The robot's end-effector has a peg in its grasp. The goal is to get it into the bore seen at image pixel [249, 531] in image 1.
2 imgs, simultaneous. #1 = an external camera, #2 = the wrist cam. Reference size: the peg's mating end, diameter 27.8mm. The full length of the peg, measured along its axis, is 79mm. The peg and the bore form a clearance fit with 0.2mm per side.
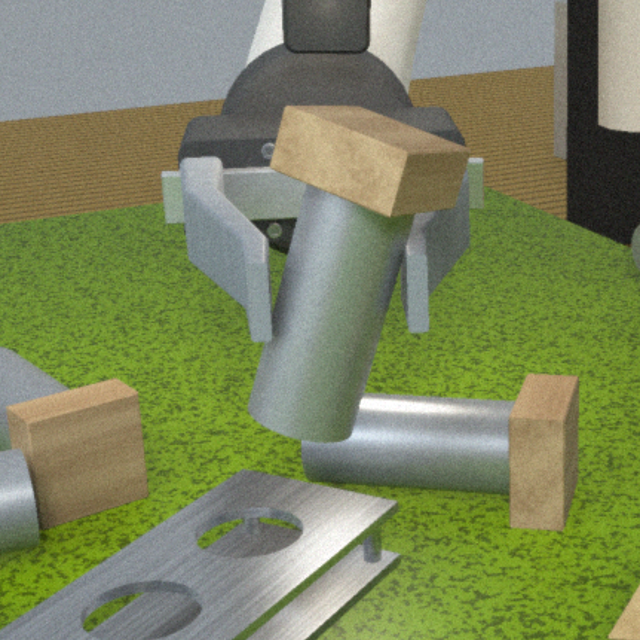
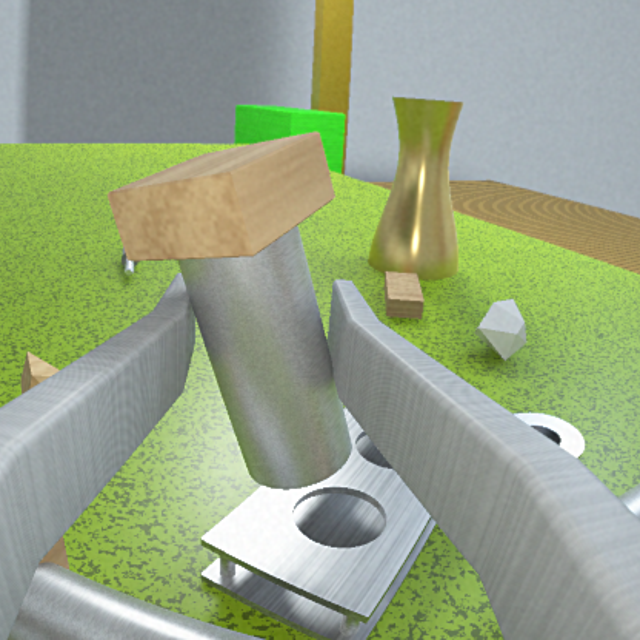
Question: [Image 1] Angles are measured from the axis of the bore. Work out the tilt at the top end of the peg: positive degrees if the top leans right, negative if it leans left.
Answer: +18°

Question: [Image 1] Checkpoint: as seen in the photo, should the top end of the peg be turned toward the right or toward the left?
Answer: left

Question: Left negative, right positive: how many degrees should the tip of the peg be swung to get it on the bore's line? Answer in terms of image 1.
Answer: 18°

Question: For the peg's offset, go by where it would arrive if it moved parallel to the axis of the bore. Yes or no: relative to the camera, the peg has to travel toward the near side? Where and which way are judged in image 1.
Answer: Yes

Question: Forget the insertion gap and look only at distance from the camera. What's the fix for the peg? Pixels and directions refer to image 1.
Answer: Move it toward the camera.

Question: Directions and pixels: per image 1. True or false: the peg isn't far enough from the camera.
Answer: False

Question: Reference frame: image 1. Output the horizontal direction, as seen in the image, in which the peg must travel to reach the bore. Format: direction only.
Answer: left
